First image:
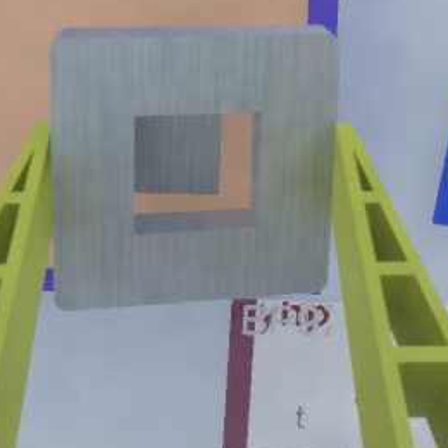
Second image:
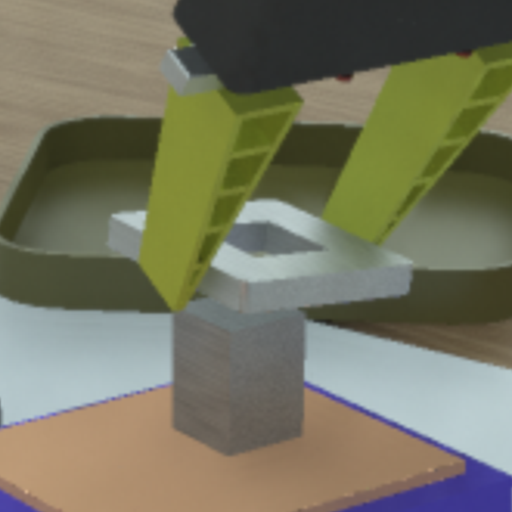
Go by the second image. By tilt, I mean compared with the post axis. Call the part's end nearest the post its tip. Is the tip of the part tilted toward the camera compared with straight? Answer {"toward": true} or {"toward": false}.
{"toward": true}
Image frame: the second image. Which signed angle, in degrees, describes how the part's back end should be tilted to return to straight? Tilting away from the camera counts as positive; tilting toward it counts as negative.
-2°
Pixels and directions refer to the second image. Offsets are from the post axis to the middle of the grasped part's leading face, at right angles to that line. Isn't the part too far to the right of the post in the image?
Yes
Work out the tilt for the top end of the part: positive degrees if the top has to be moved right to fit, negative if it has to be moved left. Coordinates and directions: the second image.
-7°
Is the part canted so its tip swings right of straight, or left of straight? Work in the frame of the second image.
Left
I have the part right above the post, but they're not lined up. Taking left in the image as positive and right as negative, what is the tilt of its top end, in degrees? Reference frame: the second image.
-7°
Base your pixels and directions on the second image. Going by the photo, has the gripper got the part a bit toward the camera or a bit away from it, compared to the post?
A bit away from the camera, 3.6 mm.
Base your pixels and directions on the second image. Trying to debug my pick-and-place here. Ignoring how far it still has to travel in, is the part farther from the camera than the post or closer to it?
Farther
